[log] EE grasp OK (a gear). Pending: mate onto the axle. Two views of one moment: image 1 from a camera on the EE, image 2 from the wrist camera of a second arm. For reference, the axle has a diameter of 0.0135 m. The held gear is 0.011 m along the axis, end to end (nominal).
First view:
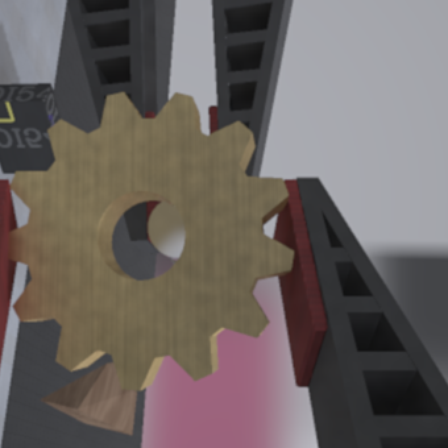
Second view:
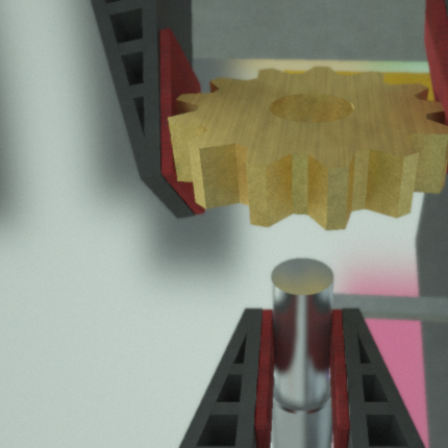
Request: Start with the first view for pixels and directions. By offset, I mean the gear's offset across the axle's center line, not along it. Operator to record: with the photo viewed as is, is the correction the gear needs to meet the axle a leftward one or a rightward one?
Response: Rightward
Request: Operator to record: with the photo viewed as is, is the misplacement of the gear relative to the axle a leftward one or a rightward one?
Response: Leftward
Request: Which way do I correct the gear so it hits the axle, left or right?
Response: right
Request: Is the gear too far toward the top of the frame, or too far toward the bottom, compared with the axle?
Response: Too far toward the bottom
